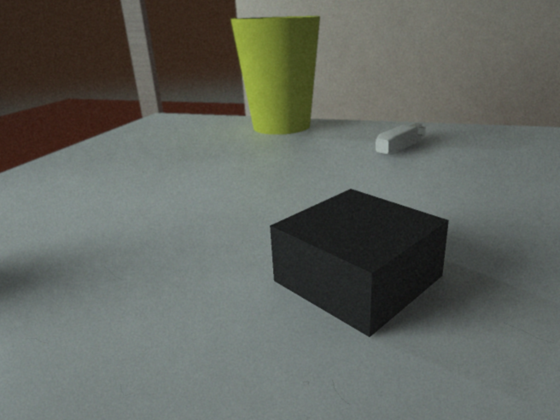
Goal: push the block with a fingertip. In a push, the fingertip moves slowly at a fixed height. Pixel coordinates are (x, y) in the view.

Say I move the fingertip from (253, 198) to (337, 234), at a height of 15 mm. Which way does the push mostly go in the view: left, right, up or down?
right

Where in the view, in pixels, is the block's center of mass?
(358, 251)

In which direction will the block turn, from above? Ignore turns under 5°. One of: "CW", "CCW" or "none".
none
